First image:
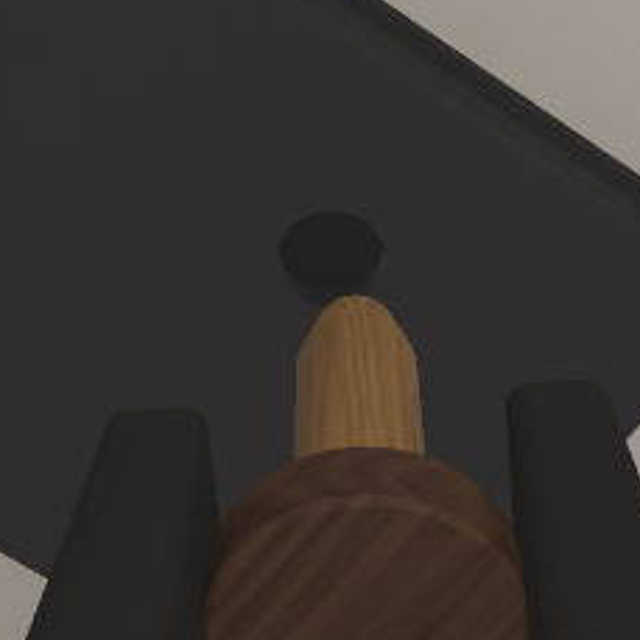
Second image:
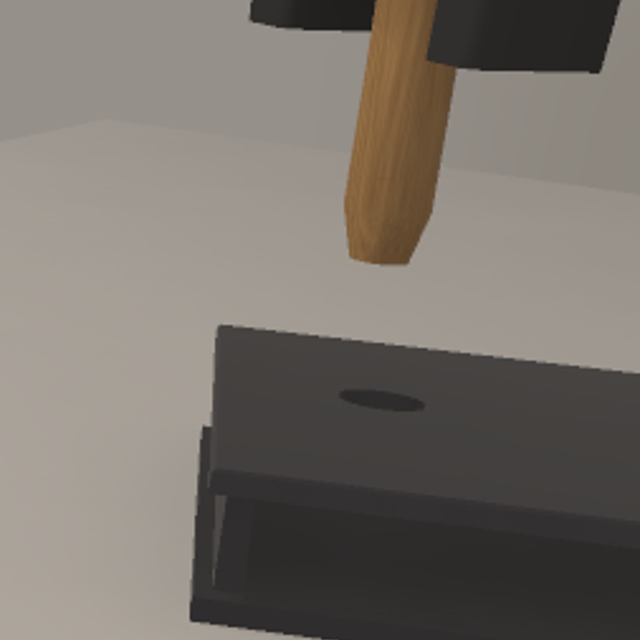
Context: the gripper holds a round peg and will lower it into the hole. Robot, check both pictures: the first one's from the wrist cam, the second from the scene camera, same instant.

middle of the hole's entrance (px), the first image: (330, 259)
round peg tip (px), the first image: (355, 329)
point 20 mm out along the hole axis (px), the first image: (332, 378)
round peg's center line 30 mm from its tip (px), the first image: (363, 564)
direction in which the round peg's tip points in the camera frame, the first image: [-0.03, -0.30, 0.95]
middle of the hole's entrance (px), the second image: (381, 400)
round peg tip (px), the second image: (378, 260)
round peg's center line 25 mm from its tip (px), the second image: (416, 38)
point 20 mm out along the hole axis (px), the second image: (411, 229)
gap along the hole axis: 16.1 mm
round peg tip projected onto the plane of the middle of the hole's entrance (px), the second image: (355, 396)
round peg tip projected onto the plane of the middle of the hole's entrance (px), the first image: (351, 237)

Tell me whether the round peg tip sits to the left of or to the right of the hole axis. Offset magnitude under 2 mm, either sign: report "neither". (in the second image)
left

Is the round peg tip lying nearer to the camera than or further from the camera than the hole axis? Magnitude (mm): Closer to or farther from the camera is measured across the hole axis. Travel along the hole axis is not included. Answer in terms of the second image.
further, 0.1 mm

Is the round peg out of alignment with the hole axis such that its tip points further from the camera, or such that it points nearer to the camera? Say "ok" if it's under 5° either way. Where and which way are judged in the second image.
ok
